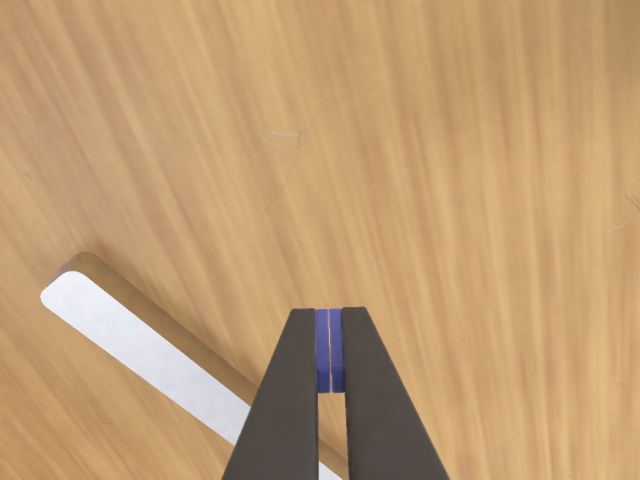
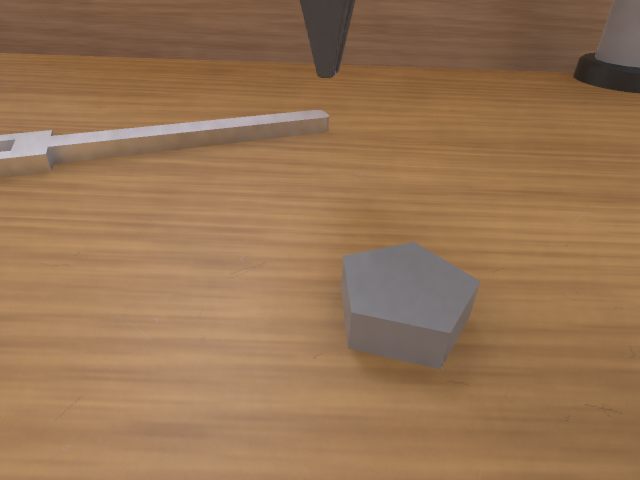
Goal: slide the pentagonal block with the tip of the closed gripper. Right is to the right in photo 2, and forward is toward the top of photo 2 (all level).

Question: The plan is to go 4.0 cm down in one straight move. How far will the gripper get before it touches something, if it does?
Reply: All the way
